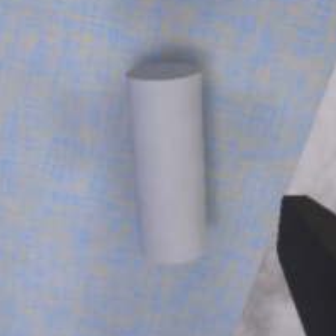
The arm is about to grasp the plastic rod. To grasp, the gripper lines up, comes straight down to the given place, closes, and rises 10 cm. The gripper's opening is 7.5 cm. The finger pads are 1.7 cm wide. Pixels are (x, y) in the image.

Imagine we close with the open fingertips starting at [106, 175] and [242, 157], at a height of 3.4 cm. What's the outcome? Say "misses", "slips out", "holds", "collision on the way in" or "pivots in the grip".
slips out
